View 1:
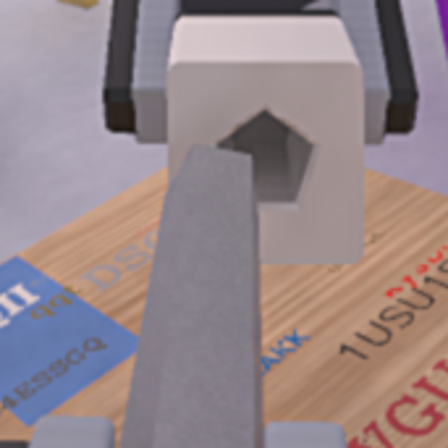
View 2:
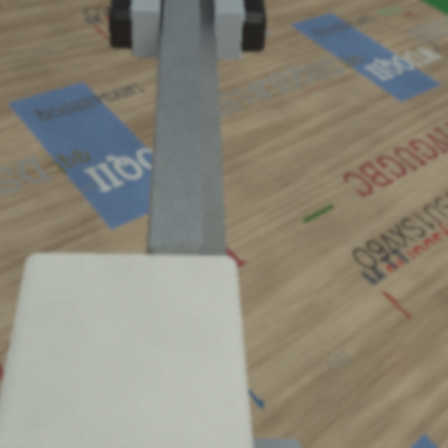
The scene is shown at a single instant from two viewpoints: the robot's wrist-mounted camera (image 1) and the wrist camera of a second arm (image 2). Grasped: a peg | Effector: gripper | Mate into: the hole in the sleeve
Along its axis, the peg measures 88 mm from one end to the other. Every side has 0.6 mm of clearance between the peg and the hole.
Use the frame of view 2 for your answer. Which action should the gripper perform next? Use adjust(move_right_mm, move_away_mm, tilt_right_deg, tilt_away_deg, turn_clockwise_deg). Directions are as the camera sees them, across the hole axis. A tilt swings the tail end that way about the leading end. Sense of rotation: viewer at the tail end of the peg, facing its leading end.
adjust(-8.0, 0.1, -1, 1, 25)
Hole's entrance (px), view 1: (265, 162)
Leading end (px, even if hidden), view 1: (214, 186)
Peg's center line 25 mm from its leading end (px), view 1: (209, 266)
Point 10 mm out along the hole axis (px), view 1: (268, 189)
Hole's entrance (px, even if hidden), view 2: (132, 323)
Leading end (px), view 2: (182, 273)
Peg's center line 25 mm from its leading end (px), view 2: (184, 161)
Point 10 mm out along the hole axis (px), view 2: (135, 268)
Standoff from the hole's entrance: 9.1 mm
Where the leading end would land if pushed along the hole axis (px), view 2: (183, 324)
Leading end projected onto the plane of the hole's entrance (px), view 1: (215, 162)
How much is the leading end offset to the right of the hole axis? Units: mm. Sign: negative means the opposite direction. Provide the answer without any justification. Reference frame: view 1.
-8.0
